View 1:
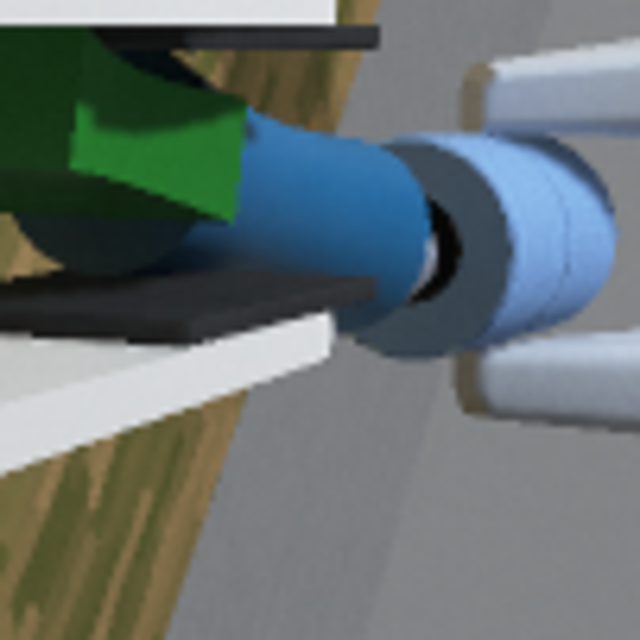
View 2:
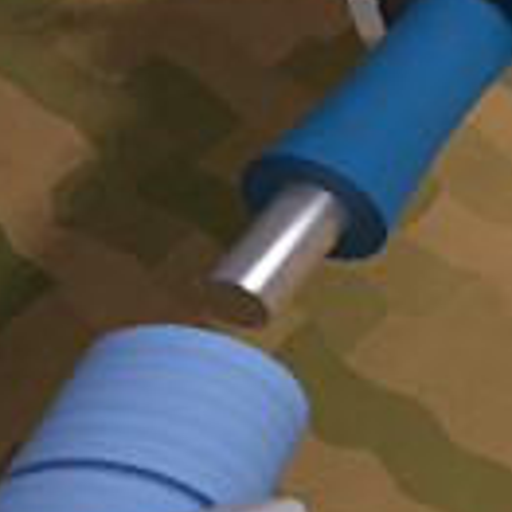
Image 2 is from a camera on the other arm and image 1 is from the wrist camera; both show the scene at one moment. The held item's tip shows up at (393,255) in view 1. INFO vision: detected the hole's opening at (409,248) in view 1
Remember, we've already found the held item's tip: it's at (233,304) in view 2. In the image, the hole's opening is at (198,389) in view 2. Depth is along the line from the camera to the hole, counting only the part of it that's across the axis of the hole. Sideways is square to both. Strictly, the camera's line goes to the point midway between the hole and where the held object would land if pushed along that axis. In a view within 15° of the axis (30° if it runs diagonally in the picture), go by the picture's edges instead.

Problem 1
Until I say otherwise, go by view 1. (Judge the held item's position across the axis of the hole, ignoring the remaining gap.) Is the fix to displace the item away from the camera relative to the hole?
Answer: Yes

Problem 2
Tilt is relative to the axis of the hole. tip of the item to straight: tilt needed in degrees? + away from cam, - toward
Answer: -2°

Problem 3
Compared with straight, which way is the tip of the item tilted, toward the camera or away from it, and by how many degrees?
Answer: Away from the camera, 2°

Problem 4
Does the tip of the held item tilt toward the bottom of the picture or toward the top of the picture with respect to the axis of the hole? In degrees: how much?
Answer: Down, 10°

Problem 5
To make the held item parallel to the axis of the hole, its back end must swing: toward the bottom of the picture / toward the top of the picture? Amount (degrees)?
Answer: Down, 10°
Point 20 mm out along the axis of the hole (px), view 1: (299,265)
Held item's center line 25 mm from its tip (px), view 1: (247,204)
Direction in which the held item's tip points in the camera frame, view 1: [0.36, 0.21, 0.91]
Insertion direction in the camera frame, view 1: [0.37, 0.03, 0.93]
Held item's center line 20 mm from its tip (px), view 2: (373,137)
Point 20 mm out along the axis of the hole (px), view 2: (307,202)
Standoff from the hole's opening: 7.1 mm
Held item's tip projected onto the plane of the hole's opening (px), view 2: (190,376)
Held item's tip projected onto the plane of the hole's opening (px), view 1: (429,250)

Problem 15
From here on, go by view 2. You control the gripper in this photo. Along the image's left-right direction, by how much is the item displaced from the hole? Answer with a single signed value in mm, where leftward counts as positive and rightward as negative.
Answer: +0.9 mm

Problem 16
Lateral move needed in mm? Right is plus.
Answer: 0.9 mm
